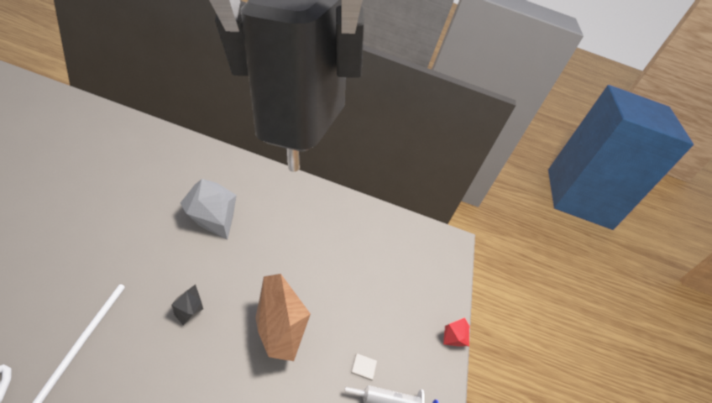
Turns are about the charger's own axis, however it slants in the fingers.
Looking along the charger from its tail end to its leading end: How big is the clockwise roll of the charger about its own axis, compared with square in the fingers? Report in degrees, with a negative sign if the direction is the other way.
19
